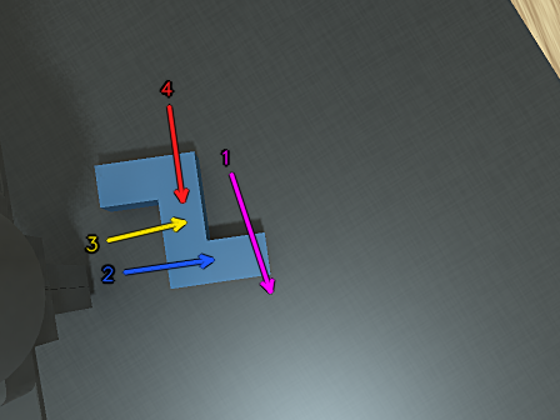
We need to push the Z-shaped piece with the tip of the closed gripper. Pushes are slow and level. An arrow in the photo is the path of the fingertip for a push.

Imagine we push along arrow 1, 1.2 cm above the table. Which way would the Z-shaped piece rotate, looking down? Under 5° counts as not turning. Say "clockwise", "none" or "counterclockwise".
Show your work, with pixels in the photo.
The push goes from (231, 174) to (270, 291).
In the photo, it goes mostly down.
The center of mass is at (185, 221).
The push's line passes right of the center of mass.
Pushing down, right of the center of mass, turns it clockwise.
Answer: clockwise
